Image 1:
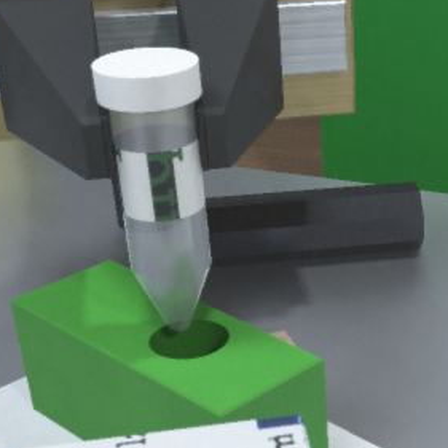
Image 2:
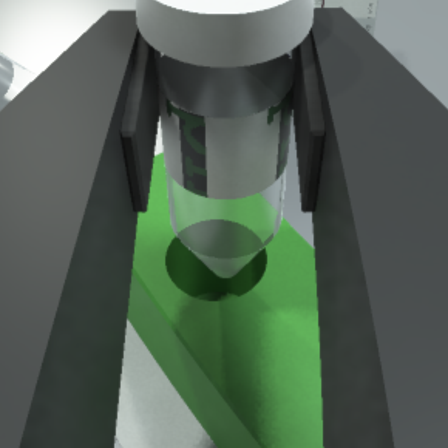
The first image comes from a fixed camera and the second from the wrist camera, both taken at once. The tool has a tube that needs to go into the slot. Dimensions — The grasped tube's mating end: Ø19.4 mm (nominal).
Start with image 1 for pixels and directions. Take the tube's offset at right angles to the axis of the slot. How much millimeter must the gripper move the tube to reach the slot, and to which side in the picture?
2 mm to the right
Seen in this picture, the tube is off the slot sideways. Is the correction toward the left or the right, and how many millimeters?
Toward the right, 2 mm
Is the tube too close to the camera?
No.
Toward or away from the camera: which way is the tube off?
Away from the camera
